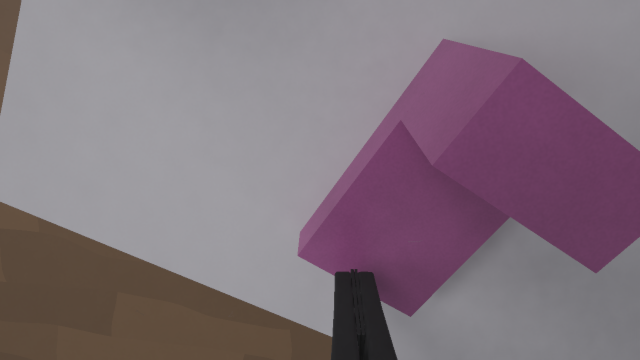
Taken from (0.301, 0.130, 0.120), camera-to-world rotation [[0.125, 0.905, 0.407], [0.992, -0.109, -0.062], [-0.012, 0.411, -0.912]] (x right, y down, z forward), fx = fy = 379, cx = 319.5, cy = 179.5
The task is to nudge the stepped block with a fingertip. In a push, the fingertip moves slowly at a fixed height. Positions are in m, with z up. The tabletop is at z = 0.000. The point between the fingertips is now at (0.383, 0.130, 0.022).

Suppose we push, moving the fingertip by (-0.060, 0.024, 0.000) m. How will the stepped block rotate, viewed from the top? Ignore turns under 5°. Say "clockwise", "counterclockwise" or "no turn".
clockwise

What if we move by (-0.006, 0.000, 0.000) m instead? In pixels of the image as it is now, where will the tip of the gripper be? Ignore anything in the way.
(350, 271)
